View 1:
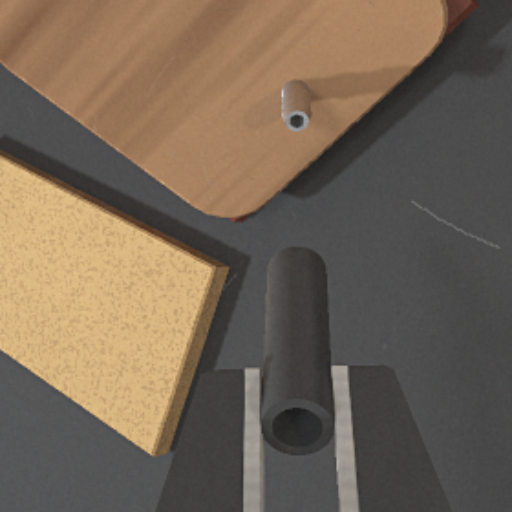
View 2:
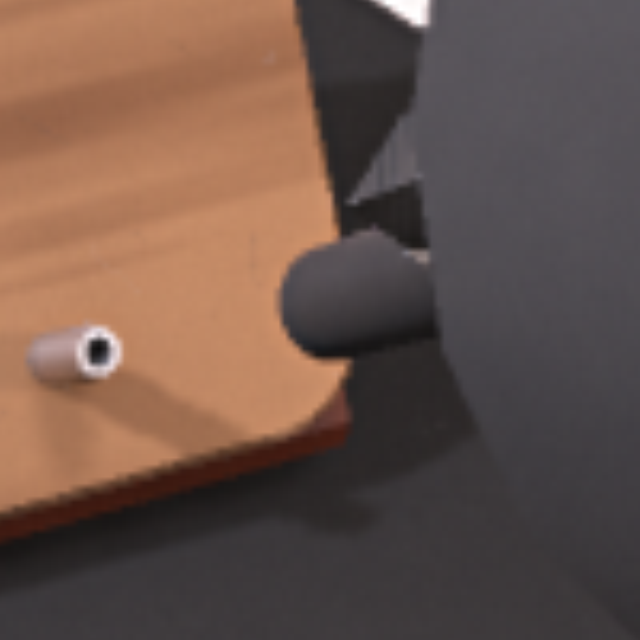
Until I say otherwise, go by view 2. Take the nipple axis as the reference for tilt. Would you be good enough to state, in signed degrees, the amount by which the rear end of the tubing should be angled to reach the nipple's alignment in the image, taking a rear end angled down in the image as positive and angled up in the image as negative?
+4°
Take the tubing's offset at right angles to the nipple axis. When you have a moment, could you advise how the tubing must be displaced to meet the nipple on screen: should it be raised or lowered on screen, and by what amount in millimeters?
Lowered, 1.1 mm
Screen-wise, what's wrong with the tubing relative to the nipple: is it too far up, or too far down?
It's too far up on the screen.
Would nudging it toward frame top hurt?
Yes
